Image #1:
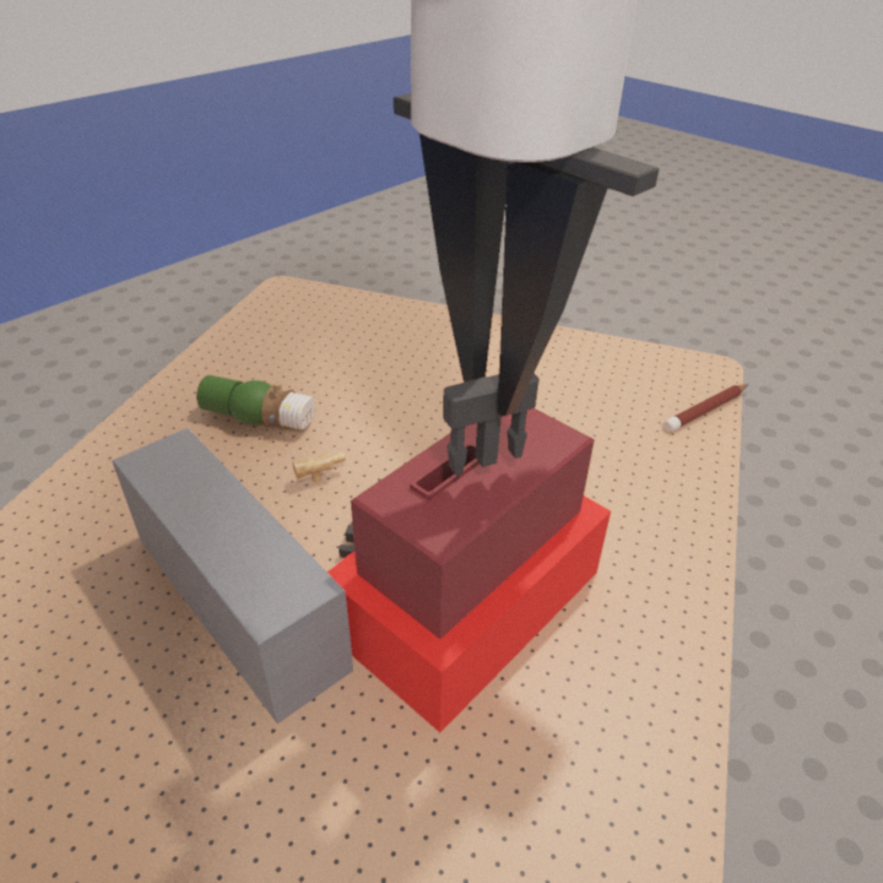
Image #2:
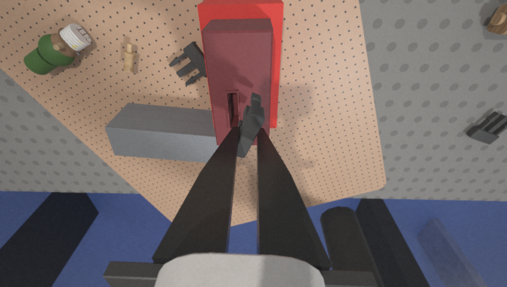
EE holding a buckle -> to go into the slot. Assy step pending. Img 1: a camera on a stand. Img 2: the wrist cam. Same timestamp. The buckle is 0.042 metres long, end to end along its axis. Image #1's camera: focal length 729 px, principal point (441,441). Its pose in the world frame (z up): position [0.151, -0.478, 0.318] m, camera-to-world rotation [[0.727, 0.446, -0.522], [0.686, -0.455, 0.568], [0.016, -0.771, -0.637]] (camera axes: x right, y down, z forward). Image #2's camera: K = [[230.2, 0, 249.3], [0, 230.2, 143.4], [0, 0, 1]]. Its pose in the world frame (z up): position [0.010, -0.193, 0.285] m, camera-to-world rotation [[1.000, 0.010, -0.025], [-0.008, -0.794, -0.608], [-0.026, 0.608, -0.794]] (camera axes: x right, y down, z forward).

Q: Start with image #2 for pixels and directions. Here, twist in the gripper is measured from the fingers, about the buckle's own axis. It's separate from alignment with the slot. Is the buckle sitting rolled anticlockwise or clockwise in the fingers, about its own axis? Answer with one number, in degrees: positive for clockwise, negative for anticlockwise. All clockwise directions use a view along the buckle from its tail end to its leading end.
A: +20
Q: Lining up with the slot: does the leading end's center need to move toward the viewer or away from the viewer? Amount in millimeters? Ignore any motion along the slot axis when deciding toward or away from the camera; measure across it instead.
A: 8.7 mm away
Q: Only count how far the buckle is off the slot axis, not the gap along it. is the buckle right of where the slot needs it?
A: yes
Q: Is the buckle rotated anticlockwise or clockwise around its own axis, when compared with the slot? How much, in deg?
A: 24° clockwise
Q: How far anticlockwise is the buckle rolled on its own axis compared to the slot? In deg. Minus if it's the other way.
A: -24
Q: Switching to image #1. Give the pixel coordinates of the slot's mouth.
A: (450,467)
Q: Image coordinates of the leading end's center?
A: (485,461)
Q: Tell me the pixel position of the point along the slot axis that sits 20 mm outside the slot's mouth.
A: (451,432)
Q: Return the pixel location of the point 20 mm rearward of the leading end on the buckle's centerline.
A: (488,424)
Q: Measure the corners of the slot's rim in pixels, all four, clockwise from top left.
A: (414,483), (469,444), (484,452), (428,492)
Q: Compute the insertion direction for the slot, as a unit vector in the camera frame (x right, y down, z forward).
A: [-0.02, 0.77, 0.64]
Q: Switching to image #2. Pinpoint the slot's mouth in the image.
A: (233,111)
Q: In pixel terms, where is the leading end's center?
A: (249,109)
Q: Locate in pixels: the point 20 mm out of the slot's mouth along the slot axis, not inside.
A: (231,123)
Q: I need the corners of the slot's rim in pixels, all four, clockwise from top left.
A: (226,92), (237,92), (239,128), (230,128)
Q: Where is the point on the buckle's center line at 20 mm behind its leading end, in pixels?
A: (248,122)
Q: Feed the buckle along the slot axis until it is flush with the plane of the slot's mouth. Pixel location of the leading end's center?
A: (249,105)
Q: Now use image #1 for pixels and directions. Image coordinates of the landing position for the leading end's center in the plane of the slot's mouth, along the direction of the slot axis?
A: (484,475)
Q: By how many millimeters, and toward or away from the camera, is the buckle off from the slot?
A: 4.0 mm toward the camera.
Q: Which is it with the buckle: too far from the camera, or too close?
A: Too close to the camera, 4.0 mm.
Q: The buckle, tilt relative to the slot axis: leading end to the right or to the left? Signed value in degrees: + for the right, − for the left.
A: 0
